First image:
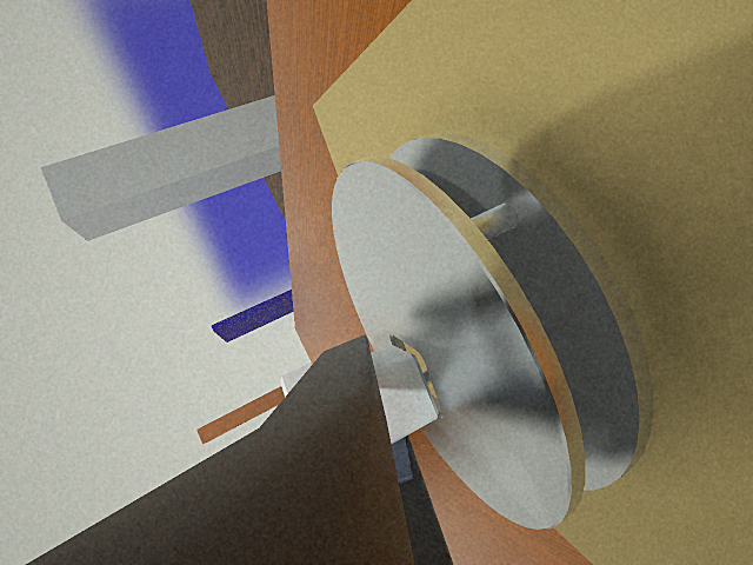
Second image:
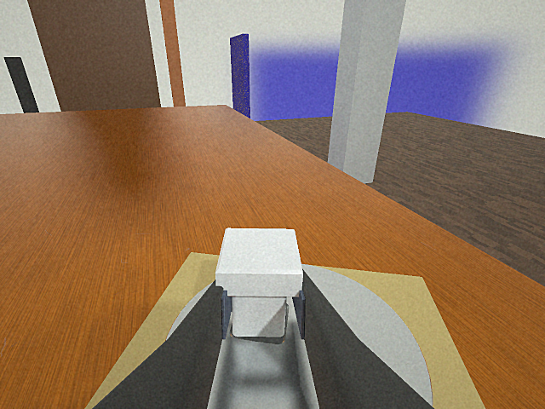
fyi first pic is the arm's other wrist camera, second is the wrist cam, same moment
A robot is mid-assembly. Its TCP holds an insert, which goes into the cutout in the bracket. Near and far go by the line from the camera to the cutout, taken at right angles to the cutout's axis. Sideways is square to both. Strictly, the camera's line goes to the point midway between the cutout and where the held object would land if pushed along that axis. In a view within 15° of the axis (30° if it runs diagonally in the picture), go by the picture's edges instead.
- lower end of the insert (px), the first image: [414, 377]
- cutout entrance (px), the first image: [414, 373]
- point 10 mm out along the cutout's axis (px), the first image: [385, 390]
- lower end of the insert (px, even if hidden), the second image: [258, 318]
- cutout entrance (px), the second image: [260, 318]
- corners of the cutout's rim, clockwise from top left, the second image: [242, 298], [287, 303], [282, 343], [230, 335]
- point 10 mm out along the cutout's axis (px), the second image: [260, 300]
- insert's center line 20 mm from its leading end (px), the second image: [259, 280]
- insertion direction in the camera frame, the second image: [0.00, 0.89, 0.45]
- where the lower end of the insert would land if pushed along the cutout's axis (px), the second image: [258, 319]
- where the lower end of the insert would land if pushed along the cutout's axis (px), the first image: [415, 376]
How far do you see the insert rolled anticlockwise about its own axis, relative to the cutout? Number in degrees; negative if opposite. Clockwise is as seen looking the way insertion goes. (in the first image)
9.9
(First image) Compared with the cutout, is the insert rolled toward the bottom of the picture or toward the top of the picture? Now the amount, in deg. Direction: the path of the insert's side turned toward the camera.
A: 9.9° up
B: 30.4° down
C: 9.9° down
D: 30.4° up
A
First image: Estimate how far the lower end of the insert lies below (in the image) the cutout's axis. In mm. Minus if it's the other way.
0.8
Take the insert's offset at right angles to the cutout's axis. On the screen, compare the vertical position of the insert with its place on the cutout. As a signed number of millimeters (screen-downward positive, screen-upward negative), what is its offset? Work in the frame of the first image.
+0.8 mm
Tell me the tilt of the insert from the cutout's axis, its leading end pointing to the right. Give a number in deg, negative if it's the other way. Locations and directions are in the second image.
-1.0
